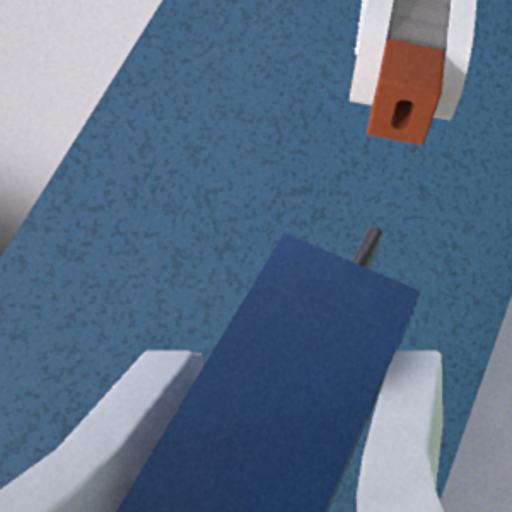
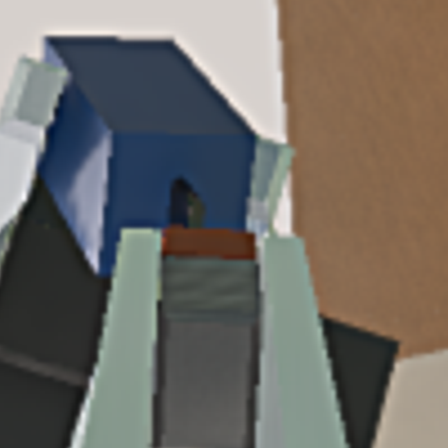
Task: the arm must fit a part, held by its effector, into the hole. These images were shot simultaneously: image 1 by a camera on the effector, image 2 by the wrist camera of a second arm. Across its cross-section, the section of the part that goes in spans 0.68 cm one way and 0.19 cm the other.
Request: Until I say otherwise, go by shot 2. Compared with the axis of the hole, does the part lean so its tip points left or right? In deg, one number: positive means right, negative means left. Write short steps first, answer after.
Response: Tip at x=195, y=229
30 mm back along its center line: x=128, y=136
If it were straight, that would be at x=196, y=155
The difference has a component of 67.8 px left
At about 7.96 px/mm, that's 67.8 / 7.96 = 8.5 mm
Its tail end leans asin(8.5 / 30) = 16° that way, so its tip points right
Answer: 16
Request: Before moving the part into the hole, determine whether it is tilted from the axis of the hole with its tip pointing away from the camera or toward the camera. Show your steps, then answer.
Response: Tip at x=195, y=229
30 mm back along its center line: x=128, y=136
If it were straight, that would be at x=196, y=155
The difference has a component of 21.3 px toward the camera
At about 7.68 px/mm, that's 21.3 / 7.68 = 2.8 mm
Its tail end leans asin(2.8 / 30) = 5° that way, so its tip points away from the camera
Answer: away
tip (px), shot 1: x=375, y=236
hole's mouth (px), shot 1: x=402, y=115
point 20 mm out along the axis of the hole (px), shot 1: x=385, y=233
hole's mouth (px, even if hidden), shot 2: x=206, y=294
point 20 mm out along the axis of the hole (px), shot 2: x=206, y=232
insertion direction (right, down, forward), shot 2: [-0.04, 0.33, -0.94]
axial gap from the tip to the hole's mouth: 20.7 mm
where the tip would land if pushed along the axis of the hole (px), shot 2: x=193, y=294
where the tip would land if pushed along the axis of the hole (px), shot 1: x=394, y=114
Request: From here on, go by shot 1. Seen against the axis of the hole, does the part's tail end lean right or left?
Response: left
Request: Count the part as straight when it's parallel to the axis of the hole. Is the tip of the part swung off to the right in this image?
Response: Yes.
